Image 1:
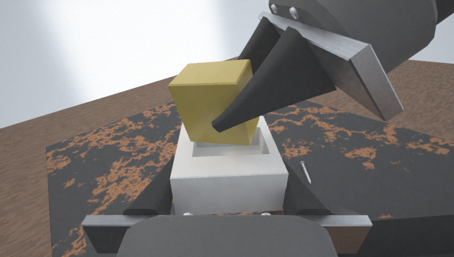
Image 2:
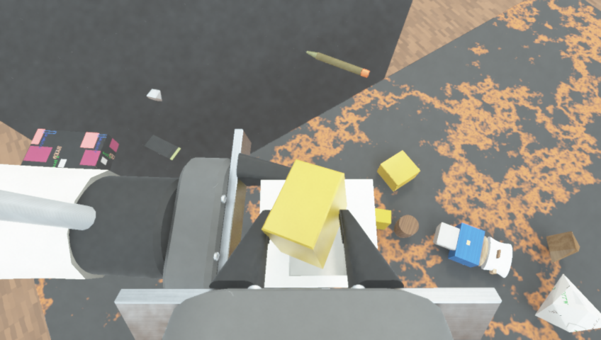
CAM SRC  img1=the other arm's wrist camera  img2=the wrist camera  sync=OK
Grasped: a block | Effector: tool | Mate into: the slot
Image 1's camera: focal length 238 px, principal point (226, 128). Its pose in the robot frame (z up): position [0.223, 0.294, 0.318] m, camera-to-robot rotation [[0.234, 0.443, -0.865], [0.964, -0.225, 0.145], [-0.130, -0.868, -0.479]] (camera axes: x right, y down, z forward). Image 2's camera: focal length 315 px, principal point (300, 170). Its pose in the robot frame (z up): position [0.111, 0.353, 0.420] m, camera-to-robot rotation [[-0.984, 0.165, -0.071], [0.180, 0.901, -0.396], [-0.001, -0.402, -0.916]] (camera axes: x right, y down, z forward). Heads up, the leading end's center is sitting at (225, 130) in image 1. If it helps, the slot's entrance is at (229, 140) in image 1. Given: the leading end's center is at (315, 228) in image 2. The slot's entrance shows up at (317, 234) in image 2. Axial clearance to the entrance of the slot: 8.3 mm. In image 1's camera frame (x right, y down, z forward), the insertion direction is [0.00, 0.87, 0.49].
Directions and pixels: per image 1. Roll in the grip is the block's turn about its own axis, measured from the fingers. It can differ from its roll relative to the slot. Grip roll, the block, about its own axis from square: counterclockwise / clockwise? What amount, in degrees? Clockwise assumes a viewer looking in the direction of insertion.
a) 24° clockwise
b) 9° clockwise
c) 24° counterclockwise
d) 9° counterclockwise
a

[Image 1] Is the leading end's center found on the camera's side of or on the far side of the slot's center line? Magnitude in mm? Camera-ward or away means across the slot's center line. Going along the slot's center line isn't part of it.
2 mm to the camera's side

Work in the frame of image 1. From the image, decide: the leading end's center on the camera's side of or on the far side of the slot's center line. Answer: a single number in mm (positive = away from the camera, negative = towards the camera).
-2

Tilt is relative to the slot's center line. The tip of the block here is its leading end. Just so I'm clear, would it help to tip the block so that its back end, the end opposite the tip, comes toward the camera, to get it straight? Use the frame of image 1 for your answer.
No

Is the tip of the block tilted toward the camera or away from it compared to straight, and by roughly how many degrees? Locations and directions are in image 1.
Away from the camera, 10°

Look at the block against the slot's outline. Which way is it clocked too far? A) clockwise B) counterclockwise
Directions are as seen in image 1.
A

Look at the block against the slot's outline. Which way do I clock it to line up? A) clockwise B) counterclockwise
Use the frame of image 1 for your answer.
B

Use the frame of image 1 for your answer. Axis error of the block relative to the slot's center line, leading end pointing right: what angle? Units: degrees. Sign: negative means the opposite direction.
12

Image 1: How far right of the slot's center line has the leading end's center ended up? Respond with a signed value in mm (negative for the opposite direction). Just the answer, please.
-2

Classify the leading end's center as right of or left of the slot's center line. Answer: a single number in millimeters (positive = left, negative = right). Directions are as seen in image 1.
2
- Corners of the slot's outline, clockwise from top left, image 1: (195, 129), (259, 127), (269, 153), (192, 157)
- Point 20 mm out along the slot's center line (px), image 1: (229, 112)
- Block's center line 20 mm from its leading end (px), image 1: (218, 104)
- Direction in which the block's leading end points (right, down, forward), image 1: [0.21, 0.76, 0.62]
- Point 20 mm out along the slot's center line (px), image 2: (318, 231)
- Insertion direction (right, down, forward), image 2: [0.02, 0.28, 0.96]
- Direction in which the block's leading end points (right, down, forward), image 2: [0.17, 0.48, 0.86]
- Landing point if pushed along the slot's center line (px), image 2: (314, 230)
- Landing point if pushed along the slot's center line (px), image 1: (225, 141)
